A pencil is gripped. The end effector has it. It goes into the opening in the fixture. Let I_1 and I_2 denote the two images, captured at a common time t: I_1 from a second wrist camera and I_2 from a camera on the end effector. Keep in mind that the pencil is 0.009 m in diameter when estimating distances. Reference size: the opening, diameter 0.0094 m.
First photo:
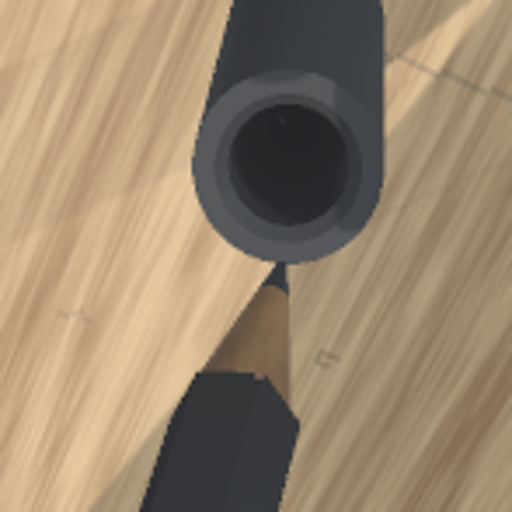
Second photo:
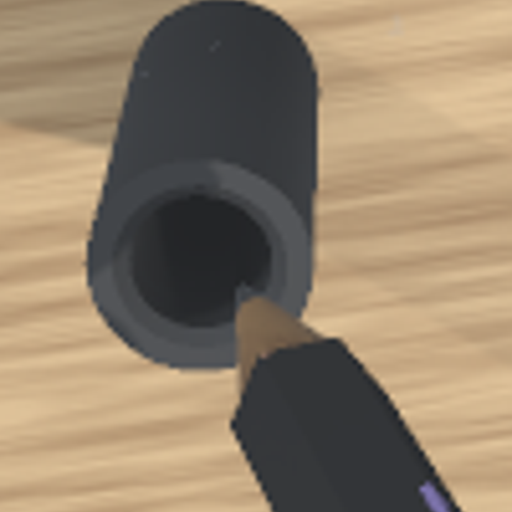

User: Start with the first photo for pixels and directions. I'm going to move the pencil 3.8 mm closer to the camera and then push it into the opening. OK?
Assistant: Not yet. Swing the pencil's rear end 5 degrees right and 11 degrees closer to the camera, pivoting on its leading end. Then make that move, and guide it straight in.
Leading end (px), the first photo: (281, 266)
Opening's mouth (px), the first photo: (288, 170)
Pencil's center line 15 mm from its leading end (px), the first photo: (247, 381)
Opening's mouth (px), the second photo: (200, 267)
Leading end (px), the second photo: (243, 291)
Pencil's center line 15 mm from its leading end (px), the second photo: (291, 377)
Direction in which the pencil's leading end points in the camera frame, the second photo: [-0.32, -0.34, 0.89]
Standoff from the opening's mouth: 10.3 mm
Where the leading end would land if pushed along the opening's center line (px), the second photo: (248, 236)
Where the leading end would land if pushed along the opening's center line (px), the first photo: (287, 219)
